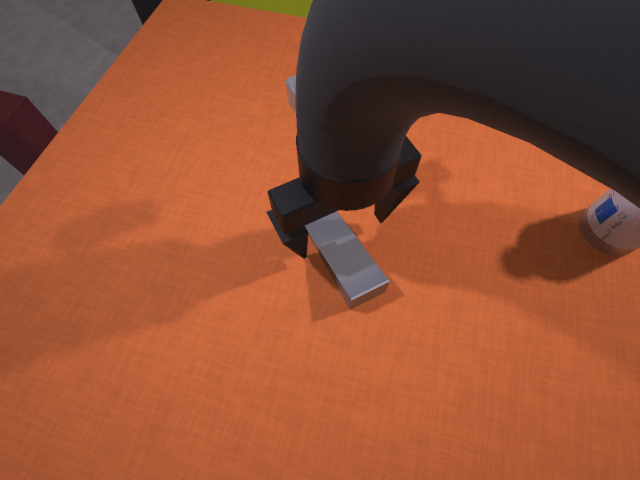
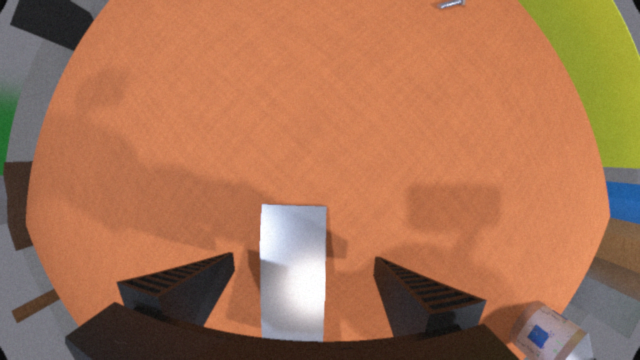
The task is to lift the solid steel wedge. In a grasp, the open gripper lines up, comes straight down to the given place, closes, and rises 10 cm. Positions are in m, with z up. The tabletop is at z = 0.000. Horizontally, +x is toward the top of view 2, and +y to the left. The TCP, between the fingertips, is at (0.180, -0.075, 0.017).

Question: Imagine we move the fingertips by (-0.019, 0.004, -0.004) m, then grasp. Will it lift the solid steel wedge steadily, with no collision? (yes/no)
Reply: yes

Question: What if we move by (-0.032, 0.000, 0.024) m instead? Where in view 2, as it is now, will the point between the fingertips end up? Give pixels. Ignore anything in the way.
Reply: (301, 333)

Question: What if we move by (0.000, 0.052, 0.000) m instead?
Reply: (221, 261)

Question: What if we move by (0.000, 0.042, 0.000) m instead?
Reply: (235, 262)

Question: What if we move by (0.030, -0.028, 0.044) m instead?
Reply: (366, 244)

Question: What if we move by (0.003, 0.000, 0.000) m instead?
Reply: (302, 262)

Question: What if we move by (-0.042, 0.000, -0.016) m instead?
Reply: (305, 306)
